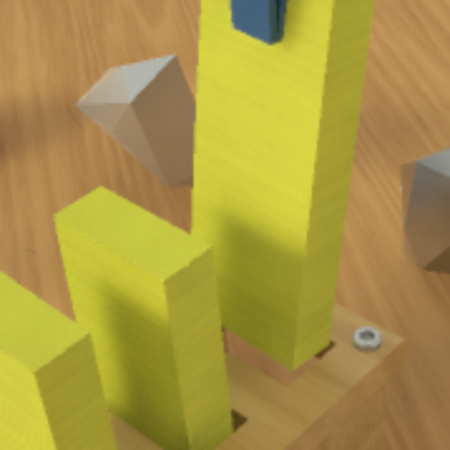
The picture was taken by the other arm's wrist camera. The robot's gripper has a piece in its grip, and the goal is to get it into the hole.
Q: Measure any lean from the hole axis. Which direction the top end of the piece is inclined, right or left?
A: It is inclined to the right.

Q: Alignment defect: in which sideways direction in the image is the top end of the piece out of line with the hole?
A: Right

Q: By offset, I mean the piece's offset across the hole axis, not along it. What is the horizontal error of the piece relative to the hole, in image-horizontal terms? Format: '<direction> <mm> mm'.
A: right 1 mm

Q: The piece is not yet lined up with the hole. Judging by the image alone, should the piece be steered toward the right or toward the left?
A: Toward the left
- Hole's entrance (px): [251, 330]
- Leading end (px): [258, 324]
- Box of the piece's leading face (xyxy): [189, 281, 328, 371]
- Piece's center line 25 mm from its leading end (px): [265, 222]
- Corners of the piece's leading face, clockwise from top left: [189, 304], [226, 281], [328, 344], [292, 371]
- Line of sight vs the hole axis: 47 deg
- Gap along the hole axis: 3 mm
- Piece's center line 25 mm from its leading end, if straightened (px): [250, 225]
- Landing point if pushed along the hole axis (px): [259, 335]
